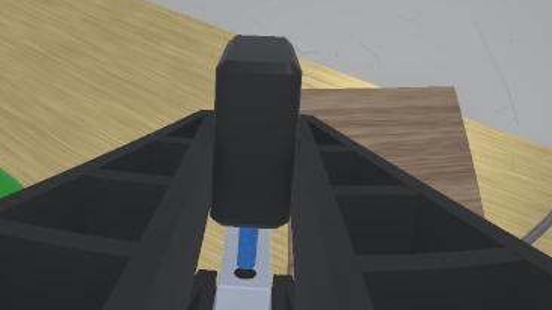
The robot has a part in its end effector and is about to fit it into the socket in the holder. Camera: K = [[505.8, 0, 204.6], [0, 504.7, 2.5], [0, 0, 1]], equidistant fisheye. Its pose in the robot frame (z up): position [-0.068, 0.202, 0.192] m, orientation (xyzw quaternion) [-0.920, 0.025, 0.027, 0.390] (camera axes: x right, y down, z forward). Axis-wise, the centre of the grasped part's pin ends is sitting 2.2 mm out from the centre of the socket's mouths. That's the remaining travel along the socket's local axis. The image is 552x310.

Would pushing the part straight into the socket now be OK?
Yes. It's lined up and straight, so slide it straight in.

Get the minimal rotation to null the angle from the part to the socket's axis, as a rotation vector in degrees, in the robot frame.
[0, 0, 0]

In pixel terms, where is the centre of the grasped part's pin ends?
(247, 245)

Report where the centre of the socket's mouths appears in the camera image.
(246, 252)

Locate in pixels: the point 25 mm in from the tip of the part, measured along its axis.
(254, 154)

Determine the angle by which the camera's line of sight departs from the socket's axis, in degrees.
58

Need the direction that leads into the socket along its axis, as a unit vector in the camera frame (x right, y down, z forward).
[-0.03, 1.00, 0.08]

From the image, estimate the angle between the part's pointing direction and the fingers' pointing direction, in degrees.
90

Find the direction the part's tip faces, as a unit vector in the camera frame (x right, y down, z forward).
[-0.03, 1.00, 0.08]

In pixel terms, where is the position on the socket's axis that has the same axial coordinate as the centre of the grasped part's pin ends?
(247, 245)

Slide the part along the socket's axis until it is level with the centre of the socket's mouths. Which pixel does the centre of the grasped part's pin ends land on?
(246, 252)
